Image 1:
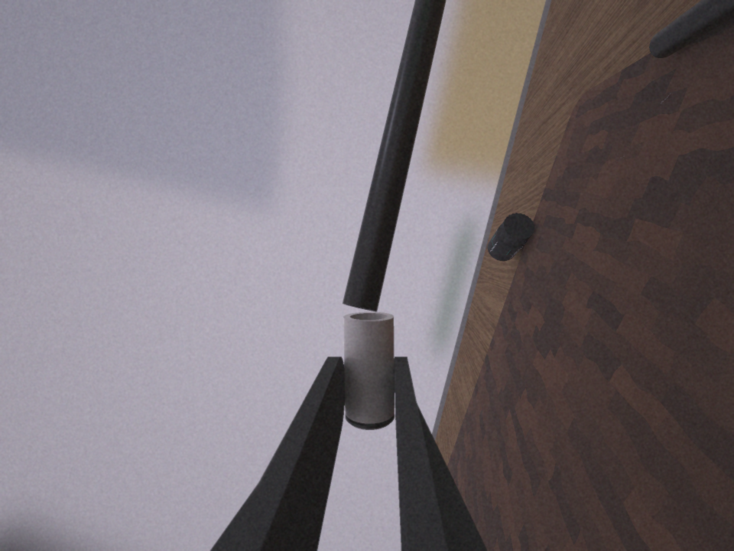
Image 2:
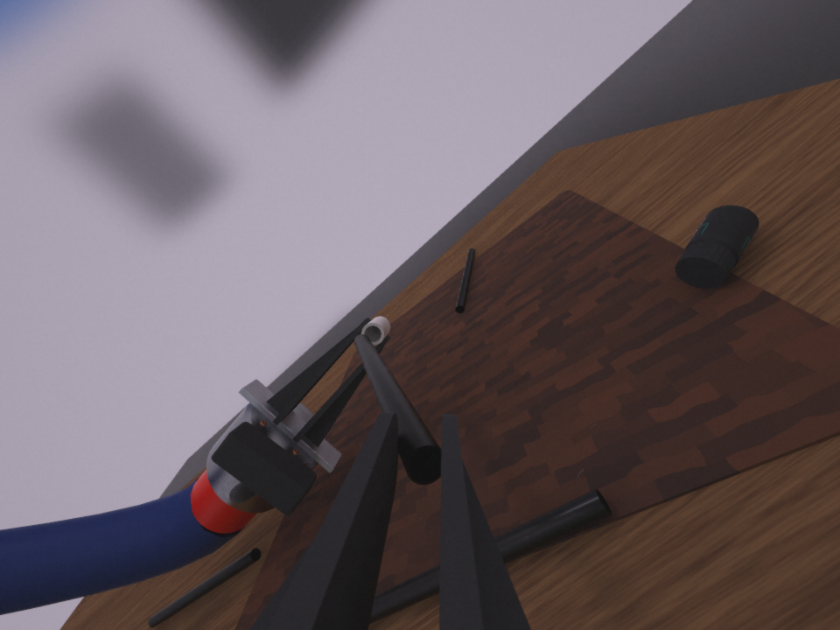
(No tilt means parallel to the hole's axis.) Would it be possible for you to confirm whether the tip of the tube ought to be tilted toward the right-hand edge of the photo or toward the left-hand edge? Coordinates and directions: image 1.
It ought to be tilted toward the right-hand edge.

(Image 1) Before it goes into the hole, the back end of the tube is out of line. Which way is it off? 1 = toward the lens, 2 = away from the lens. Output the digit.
2

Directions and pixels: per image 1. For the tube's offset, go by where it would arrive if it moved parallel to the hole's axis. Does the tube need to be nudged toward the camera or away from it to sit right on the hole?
Away from it

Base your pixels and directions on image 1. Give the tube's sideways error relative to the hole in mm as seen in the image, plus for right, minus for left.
-2.7 mm

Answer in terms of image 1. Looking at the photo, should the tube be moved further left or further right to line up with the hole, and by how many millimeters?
Further right, 2.7 mm
